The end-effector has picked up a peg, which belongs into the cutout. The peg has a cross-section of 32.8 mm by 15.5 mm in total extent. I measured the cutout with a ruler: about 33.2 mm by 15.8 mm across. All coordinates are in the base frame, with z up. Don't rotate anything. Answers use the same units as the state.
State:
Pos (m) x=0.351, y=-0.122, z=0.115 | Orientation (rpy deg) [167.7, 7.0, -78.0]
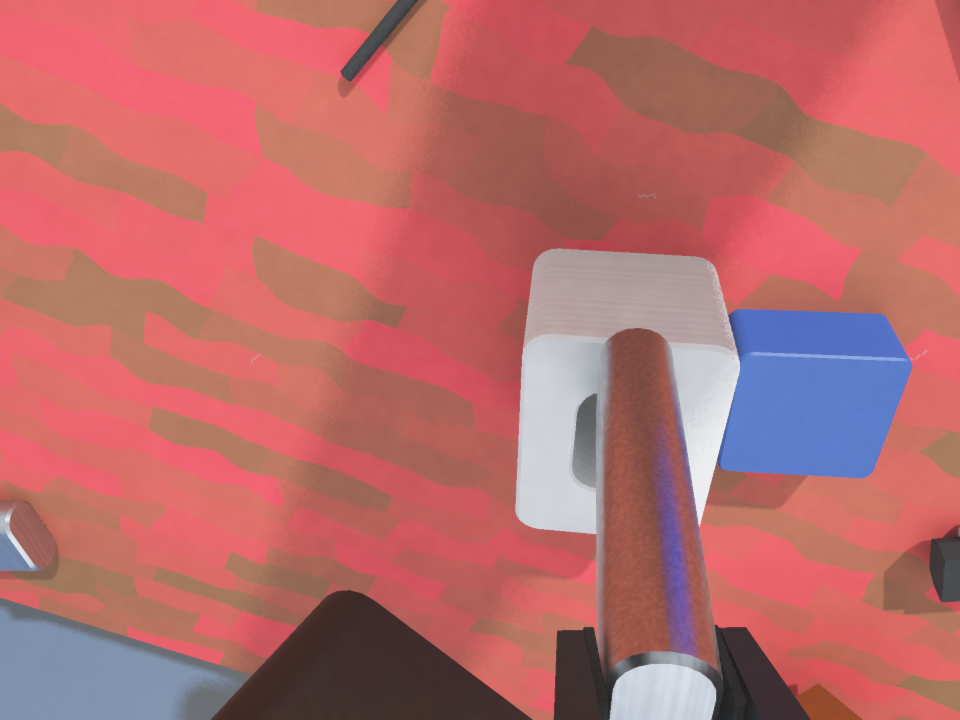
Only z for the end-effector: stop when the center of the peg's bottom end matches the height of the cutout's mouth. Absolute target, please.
x=0.351, y=-0.122, z=0.109
